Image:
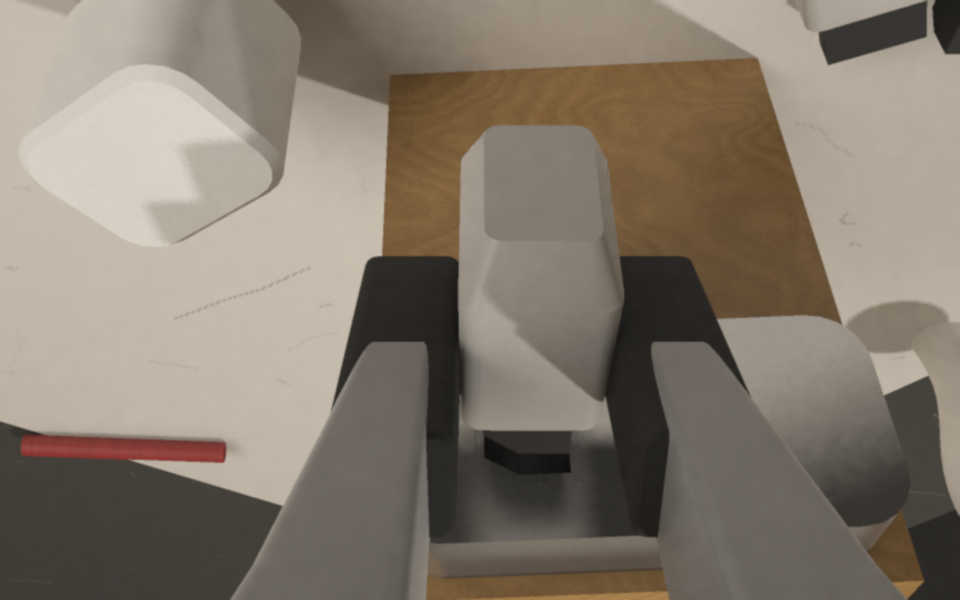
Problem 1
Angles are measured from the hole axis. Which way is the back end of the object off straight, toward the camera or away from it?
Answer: Away from the camera, by 2°.
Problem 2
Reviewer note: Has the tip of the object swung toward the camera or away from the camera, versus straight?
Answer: The tip has swung 2° toward the camera.
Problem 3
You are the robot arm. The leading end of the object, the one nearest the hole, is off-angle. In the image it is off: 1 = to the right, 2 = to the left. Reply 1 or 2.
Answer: 2
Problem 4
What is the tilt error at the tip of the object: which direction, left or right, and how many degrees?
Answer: Left, 2°
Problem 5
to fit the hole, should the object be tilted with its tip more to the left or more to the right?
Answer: right
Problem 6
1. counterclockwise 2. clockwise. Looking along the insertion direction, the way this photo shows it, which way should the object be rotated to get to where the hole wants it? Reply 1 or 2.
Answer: 1
